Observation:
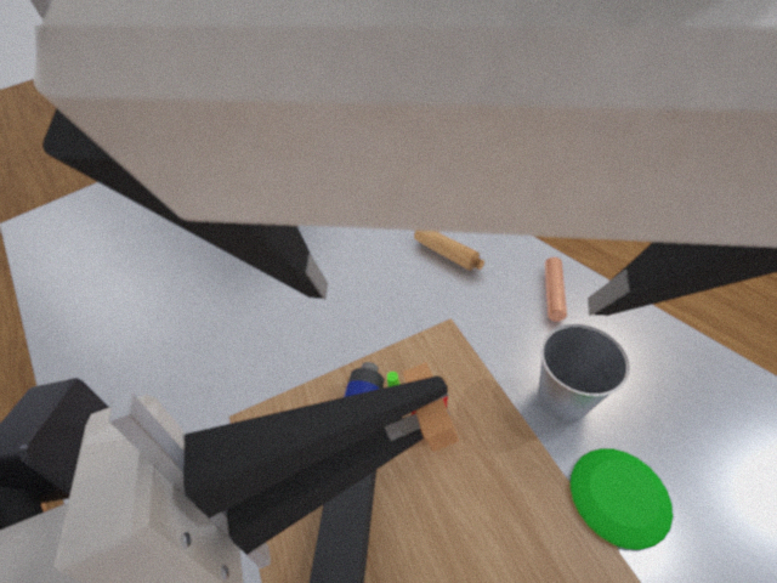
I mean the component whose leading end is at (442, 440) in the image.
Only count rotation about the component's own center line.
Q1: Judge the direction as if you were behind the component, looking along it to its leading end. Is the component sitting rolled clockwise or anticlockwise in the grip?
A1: clockwise
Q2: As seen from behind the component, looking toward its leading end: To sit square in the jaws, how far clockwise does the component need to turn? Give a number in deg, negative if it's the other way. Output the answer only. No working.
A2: -12
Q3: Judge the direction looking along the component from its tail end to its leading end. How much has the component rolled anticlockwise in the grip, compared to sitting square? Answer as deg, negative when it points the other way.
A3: -12
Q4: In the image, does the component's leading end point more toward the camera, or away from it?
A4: toward
